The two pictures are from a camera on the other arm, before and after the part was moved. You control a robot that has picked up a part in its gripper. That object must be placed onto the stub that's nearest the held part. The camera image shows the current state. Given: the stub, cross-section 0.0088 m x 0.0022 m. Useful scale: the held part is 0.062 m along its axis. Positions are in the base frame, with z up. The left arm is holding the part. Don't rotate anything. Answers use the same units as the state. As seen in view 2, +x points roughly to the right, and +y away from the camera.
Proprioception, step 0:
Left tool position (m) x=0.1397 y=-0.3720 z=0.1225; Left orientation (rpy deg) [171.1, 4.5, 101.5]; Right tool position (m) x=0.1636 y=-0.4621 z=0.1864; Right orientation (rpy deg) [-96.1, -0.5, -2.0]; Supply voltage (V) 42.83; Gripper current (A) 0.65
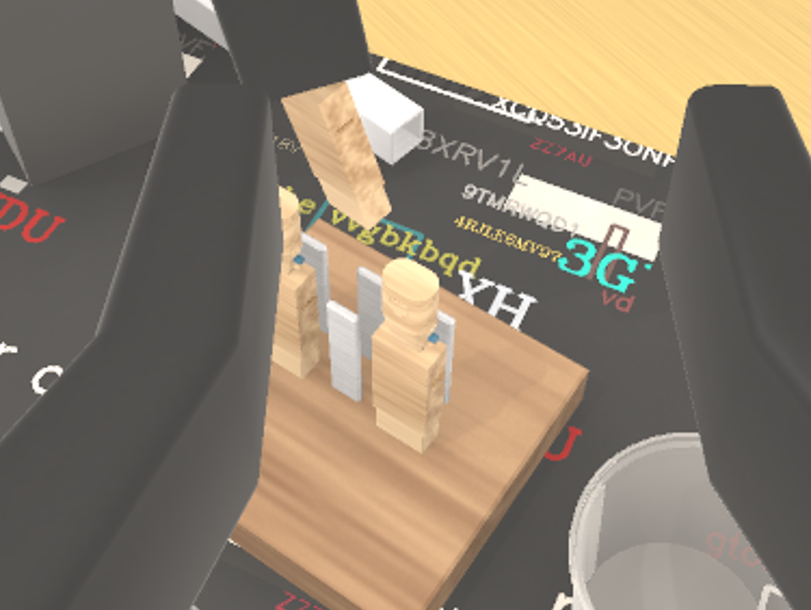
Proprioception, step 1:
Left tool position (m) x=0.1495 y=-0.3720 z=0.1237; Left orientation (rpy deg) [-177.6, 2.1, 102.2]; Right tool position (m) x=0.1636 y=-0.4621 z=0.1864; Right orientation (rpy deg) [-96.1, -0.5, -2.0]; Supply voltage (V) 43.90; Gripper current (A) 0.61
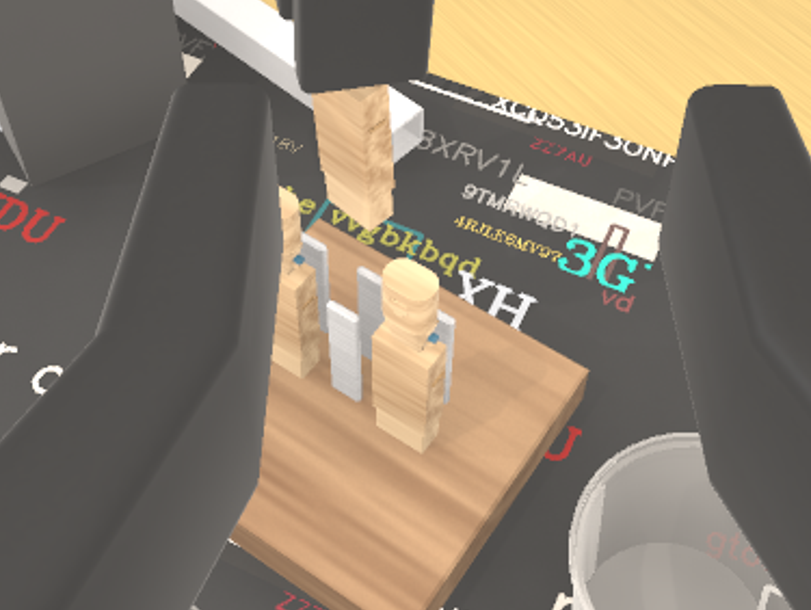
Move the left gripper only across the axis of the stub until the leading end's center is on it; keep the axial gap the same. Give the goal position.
x=0.1521 y=-0.3748 z=0.1237

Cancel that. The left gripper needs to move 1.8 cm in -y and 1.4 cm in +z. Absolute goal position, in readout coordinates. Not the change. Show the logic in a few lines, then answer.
Now at x=0.1495 y=-0.3720 z=0.1237
Move by x=0.0000 y=-0.0180 z=0.0140
x: 0.1495 + 0.0000 = 0.1495
y: -0.3720 - 0.0180 = -0.3900
z: 0.1237 + 0.0140 = 0.1377
Final answer: x=0.1495 y=-0.3900 z=0.1377
